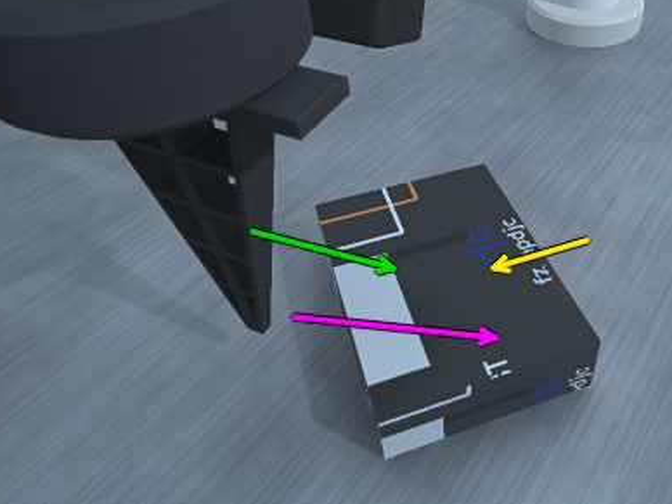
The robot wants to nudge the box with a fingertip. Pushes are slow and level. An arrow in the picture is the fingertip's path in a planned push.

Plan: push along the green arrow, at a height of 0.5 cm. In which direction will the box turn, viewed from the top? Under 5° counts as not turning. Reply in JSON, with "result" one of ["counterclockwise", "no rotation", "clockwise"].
{"result": "clockwise"}
